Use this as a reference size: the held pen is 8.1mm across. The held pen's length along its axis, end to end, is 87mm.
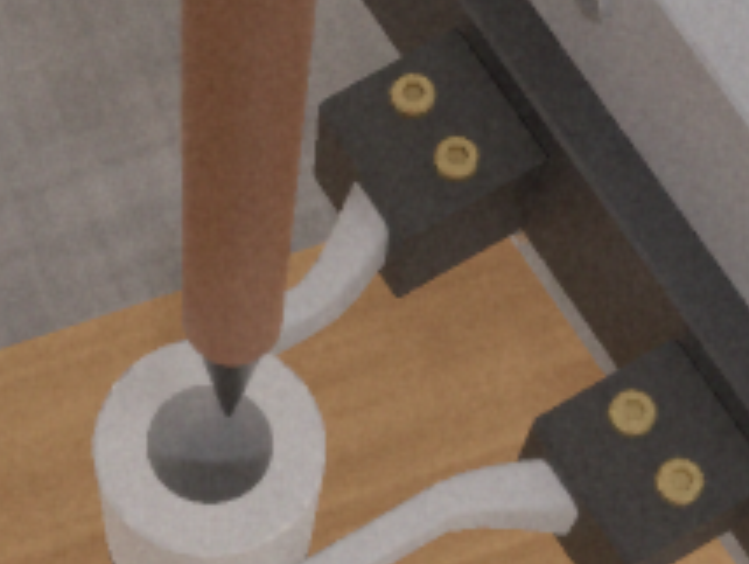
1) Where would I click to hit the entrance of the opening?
(209, 443)

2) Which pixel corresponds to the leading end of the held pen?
(228, 412)

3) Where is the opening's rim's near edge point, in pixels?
(208, 504)

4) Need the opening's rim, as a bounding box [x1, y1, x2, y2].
[146, 384, 273, 504]

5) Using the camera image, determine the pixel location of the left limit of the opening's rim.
(146, 442)

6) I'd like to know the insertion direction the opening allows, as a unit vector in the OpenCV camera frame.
[-0.02, 0.24, 0.97]

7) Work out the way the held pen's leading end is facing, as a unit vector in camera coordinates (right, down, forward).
[-0.03, 0.28, 0.96]

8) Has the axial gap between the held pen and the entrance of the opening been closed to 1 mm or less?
Yes

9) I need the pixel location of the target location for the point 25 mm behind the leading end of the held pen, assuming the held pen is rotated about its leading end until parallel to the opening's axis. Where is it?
(232, 288)

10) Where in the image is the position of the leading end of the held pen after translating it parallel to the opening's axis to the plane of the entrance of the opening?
(228, 413)

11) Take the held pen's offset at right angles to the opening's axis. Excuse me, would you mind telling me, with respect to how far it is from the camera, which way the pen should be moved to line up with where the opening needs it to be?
Nearer the camera

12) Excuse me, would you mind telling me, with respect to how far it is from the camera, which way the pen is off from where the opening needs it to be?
Too far from the camera

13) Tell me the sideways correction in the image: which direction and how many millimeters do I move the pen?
Left, 2 mm

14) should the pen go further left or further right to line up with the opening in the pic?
further left

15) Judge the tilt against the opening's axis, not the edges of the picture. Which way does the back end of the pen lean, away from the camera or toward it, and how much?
Away from the camera, 2 degrees.

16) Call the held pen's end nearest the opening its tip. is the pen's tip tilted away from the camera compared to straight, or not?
no
